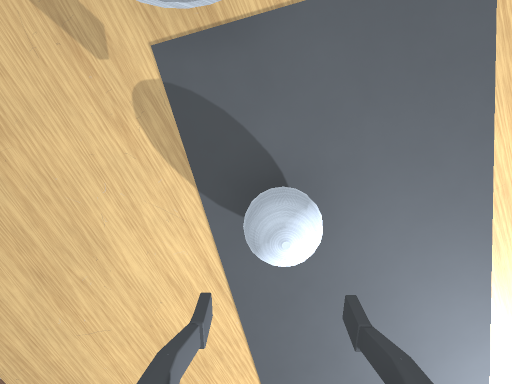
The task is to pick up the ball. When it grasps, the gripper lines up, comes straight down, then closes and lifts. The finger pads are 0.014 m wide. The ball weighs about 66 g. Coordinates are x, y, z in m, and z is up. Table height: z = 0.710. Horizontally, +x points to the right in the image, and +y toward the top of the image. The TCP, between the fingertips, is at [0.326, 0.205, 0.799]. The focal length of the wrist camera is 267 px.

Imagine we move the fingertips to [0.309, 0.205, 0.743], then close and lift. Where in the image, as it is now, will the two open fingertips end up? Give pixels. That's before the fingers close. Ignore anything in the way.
[204, 253] and [300, 254]

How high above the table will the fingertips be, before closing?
0.033 m

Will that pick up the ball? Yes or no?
No
